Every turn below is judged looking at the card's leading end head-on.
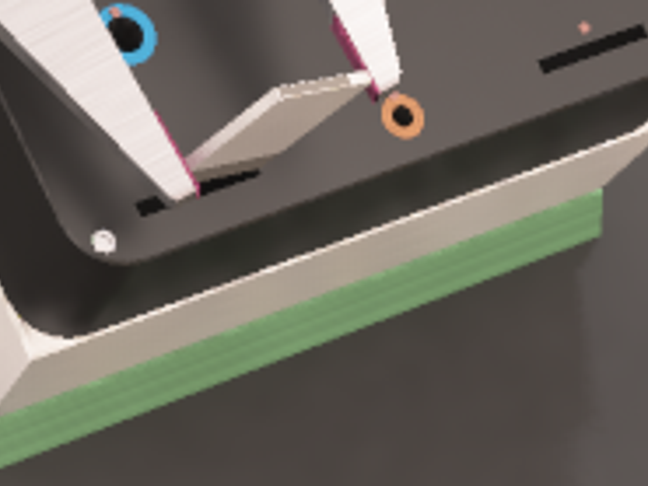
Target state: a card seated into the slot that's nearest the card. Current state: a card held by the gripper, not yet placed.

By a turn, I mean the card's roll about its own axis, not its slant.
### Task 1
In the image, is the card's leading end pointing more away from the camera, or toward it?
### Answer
away
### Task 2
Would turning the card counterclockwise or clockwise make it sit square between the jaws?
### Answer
clockwise
